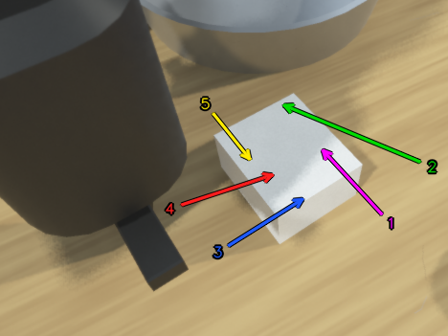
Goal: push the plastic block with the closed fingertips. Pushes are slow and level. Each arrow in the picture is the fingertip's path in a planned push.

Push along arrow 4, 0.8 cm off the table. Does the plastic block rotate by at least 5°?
No

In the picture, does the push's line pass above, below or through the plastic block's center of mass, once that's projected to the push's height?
Through it

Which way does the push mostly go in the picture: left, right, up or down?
right

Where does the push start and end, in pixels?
From (182, 204) to (271, 175)
